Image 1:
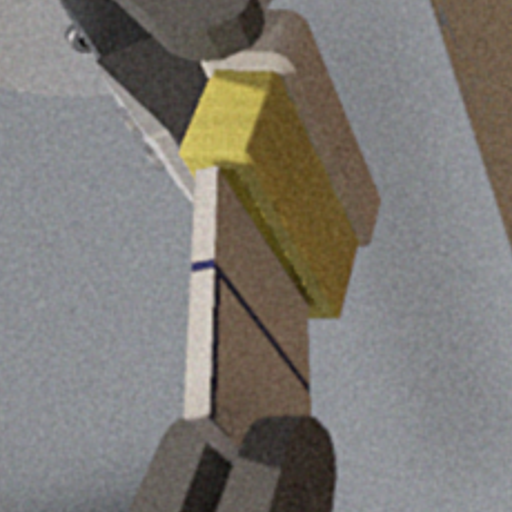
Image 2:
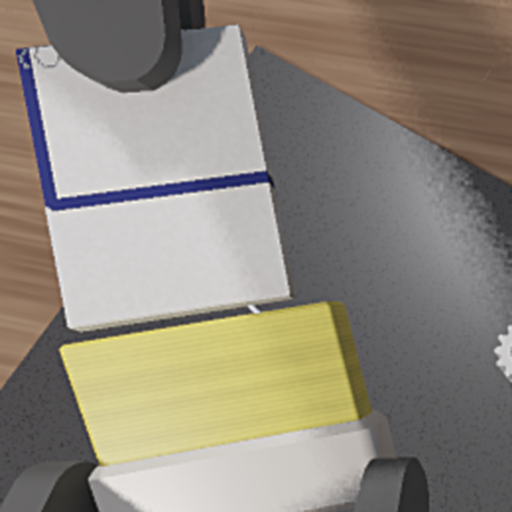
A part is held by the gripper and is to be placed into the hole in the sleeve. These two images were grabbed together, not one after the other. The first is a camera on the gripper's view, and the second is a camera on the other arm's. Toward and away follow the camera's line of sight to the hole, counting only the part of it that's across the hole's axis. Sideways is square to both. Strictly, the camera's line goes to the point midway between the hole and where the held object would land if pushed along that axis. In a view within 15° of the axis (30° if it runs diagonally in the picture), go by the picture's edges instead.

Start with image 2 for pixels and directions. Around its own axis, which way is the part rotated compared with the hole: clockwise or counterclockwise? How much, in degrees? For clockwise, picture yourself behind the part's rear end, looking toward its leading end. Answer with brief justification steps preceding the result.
Across its leading end, its midline runs from [74, 330] to [292, 296]
Matched to the hole, that would run from [75, 330] to [291, 296]
So it's rolled about 1° counterclockwise
Final answer: 1° counterclockwise
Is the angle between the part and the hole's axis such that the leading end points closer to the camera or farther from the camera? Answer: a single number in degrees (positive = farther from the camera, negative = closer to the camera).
-13
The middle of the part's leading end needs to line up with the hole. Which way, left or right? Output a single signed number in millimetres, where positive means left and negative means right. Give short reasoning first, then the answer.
Leading end at [185, 313], hole at [209, 322]
Gap along the axis ≈ 1.4 mm
Pushed straight in, it lands at [189, 325]
Its miss has a component of 20.2 px left
Scale that way ≈ 9.76 px/mm
Offset = 20.2 / 9.76 = 2.1 mm
Final answer: -2.1
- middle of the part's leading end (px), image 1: [257, 244]
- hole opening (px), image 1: [268, 248]
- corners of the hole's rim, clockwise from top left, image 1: [209, 171], [233, 171], [317, 310], [297, 310]
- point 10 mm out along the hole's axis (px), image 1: [247, 313]
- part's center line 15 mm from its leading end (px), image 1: [257, 344]
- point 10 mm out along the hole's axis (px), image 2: [182, 233]
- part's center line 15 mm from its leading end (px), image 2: [161, 185]
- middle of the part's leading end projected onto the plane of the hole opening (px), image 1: [260, 235]
